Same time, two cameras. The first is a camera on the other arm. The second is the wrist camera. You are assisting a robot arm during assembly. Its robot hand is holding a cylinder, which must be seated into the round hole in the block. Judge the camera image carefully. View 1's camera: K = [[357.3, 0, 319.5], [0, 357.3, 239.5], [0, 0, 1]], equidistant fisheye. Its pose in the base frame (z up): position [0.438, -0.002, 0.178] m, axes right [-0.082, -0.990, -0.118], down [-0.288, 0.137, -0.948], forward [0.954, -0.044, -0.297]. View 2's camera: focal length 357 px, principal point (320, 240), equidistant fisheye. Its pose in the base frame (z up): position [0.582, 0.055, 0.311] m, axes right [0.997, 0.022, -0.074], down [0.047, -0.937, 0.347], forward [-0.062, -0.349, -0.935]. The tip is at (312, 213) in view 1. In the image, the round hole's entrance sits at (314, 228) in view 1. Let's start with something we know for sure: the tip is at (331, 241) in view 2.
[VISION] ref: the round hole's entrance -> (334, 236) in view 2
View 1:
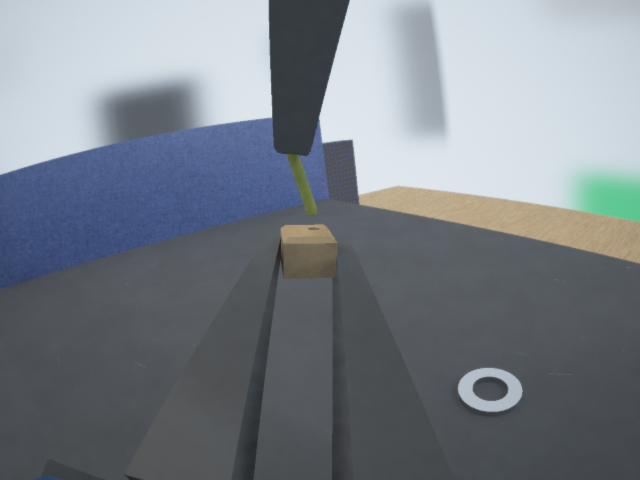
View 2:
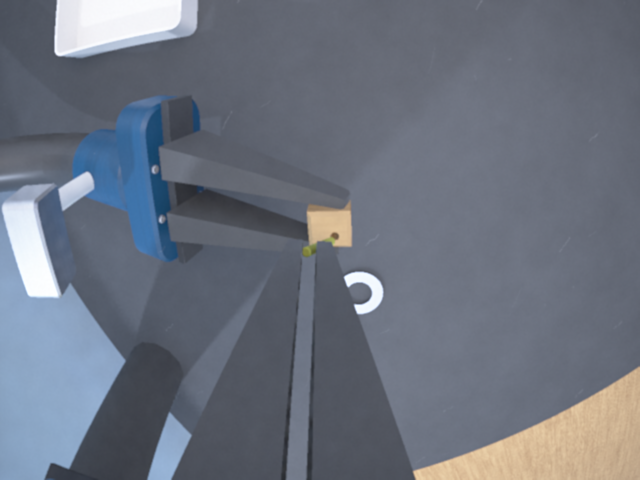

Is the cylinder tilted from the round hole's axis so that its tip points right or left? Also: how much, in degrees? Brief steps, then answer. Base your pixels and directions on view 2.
Tip at (331, 241)
30 mm back along its center line: (307, 251)
If it were straight, that would be at (327, 276)
The difference has a component of 22.1 px left
At about 2.39 px/mm, that's 22.1 / 2.39 = 9.2 mm
Its rear end leans asin(9.2 / 30) = 18° that way, so its tip points right
Final answer: right, 18°
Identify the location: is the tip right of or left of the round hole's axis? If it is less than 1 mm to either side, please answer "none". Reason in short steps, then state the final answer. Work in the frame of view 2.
Tip at (331, 241), round hole at (334, 236)
Gap along the axis ≈ 6.7 mm
Pushed straight in, it lands at (332, 234)
Its miss has a component of 2.8 px left
Scale that way ≈ 1.96 px/mm
Offset = 2.8 / 1.96 = 1.4 mm
Final answer: left
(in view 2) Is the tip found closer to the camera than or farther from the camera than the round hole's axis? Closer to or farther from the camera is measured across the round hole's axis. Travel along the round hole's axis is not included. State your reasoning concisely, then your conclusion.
View 2: tip at (331, 241), round hole at (334, 236)
View 1: tip at (312, 213), round hole at (314, 228)
Let g be the gap along the axis, d the offset away from view 2's camera, and s the offset to the right in view 2
s ≈ -1.4 mm
In view 2 it looks 2.5 mm out along the axis: 0.48 g + 0.88 d + 0.01 s = 2.5
In view 1 it looks 6.1 mm out along the axis: 0.97 g + 0.01 d + 0.26 s = 6.1
Solving: g = 6.7 mm, d = -0.8 mm
Final answer: closer
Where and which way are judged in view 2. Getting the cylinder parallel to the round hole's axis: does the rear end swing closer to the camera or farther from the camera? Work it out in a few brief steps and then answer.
Tip at (331, 241)
30 mm back along its center line: (307, 251)
If it were straight, that would be at (327, 276)
The difference has a component of 18.8 px closer to the camera
At about 2.0 px/mm, that's 18.8 / 2.0 = 9.4 mm
Its rear end leans asin(9.4 / 30) = 18° that way, so its tip points farther from the camera
Final answer: farther
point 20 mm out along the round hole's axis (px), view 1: (315, 179)
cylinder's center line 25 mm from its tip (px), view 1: (293, 157)
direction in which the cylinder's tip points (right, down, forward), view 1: [0.27, 0.78, 0.56]
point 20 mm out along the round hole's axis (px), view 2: (333, 257)
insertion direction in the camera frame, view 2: [0.08, -0.49, 0.87]
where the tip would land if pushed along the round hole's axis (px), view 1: (312, 229)
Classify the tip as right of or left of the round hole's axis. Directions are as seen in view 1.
left
